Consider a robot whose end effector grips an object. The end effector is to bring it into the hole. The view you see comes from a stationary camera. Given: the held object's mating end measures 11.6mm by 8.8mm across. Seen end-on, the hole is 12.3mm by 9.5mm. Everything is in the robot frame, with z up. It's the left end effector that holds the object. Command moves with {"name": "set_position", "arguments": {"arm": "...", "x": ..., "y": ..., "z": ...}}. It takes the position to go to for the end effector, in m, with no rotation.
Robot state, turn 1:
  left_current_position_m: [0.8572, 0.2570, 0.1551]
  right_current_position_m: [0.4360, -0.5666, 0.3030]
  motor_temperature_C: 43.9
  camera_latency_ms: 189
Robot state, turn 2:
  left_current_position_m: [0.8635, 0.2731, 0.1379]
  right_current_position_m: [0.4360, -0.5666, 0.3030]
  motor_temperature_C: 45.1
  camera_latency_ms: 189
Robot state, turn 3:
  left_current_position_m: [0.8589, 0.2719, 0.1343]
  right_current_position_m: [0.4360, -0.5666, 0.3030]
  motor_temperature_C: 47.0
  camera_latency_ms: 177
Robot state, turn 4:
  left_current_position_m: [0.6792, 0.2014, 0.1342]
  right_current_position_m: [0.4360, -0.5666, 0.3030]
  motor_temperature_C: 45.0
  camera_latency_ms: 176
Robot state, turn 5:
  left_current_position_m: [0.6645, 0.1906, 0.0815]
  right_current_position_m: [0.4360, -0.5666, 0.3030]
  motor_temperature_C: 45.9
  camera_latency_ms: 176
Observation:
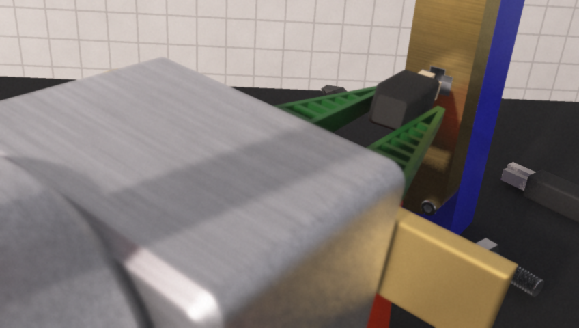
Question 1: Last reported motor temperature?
45.9 C
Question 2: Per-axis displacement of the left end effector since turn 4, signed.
[-0.0147, -0.0108, -0.0527]
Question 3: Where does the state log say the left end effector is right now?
[0.6645, 0.1906, 0.0815]
